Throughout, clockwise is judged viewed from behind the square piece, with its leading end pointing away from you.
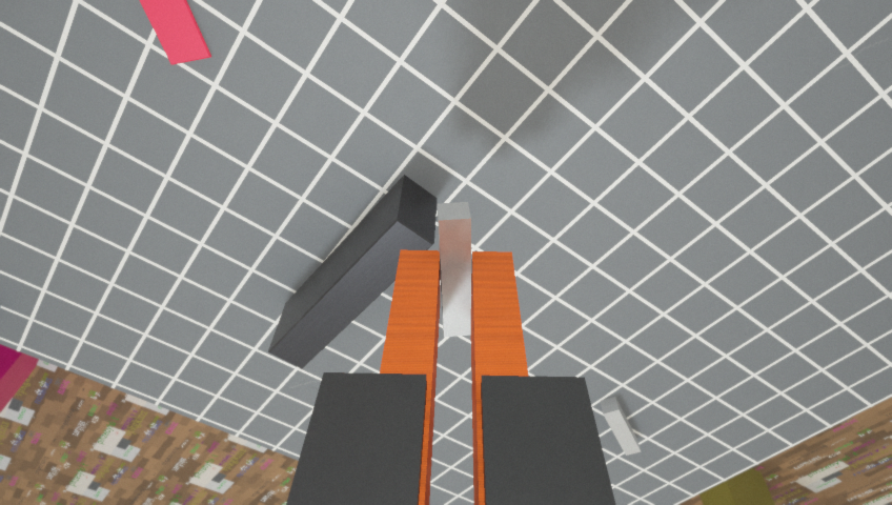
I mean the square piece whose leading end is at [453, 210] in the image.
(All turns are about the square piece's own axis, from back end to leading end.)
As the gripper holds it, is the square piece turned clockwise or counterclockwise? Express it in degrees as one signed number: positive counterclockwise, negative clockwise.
-5
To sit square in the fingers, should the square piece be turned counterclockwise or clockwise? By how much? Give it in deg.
5° counterclockwise
